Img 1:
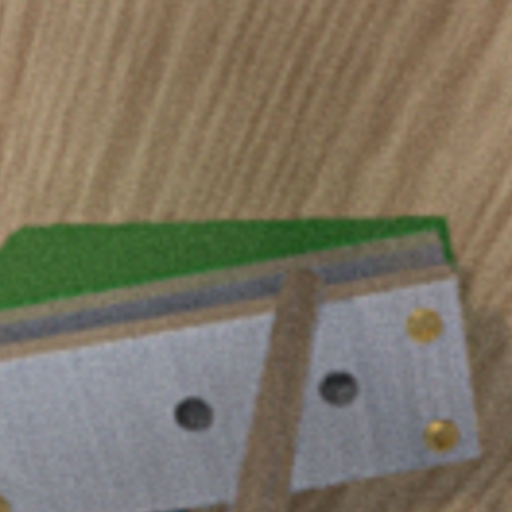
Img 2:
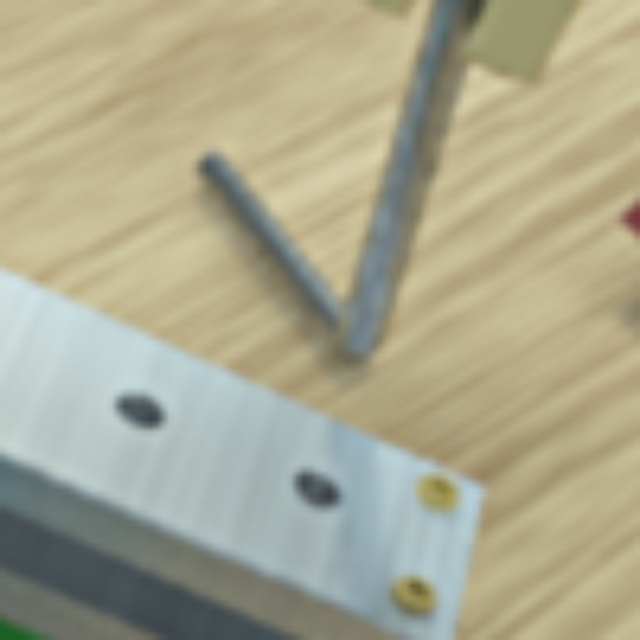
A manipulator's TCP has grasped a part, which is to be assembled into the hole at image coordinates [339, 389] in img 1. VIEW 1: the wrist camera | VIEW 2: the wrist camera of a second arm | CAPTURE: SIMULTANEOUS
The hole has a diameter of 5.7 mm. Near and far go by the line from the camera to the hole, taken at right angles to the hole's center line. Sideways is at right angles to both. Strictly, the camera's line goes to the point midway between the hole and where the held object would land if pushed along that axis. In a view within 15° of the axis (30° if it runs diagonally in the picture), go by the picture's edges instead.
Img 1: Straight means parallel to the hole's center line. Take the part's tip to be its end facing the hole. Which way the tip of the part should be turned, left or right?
It should be turned to the left.
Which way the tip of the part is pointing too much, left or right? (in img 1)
It points too much to the right.
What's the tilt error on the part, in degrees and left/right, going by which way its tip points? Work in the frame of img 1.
9° right
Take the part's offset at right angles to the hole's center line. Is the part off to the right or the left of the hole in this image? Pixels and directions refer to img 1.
The left
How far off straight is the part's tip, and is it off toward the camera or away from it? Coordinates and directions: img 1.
12°, toward the camera
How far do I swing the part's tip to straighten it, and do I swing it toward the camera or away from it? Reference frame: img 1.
12°, away from the camera
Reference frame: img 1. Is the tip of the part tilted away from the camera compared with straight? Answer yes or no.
no
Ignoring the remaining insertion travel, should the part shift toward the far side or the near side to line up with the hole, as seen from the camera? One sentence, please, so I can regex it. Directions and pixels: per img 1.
It should shift toward the far side.
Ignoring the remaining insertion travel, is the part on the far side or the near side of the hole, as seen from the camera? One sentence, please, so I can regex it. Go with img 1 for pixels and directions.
It is on the near side.
